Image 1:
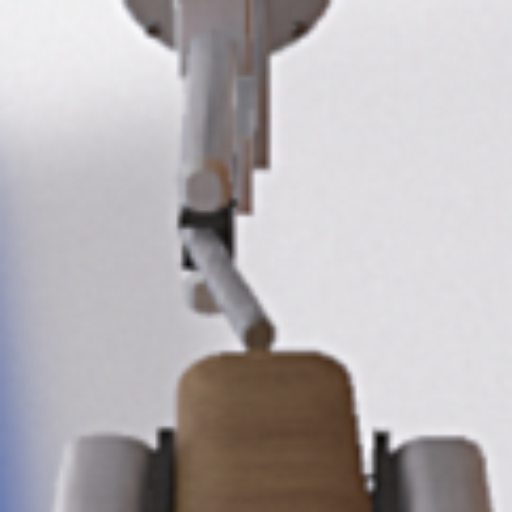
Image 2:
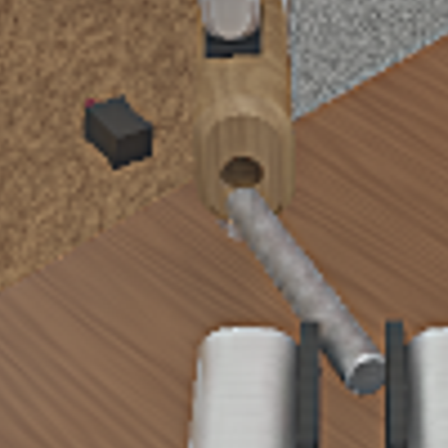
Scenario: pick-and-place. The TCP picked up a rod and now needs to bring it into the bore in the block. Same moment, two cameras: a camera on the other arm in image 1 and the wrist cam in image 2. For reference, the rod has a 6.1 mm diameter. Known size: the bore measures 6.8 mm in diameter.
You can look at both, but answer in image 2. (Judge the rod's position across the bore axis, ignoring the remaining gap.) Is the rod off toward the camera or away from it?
toward

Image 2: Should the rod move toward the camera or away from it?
away

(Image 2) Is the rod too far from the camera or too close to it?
Too close to the camera, by 1 mm.

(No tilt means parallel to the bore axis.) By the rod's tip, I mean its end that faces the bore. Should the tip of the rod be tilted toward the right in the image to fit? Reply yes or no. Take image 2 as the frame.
yes

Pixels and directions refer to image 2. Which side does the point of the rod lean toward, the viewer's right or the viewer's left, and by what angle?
The viewer's left, 16°

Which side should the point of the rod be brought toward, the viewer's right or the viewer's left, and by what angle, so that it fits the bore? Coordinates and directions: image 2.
The viewer's right, 16°

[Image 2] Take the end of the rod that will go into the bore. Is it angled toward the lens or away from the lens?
Away from the lens

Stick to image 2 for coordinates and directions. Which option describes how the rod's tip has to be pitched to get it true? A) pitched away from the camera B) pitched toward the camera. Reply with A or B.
B

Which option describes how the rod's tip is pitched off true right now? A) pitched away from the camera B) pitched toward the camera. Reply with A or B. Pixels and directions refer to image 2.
A
